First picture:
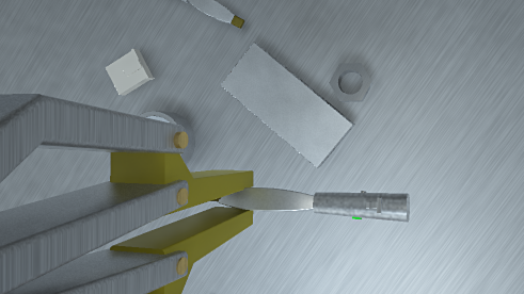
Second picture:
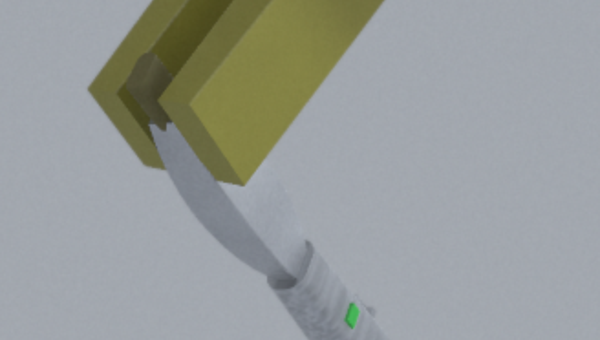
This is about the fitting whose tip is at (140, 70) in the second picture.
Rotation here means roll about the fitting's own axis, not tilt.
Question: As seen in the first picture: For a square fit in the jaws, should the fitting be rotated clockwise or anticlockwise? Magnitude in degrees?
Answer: 13 degrees anticlockwise

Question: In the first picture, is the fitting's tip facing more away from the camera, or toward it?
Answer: away
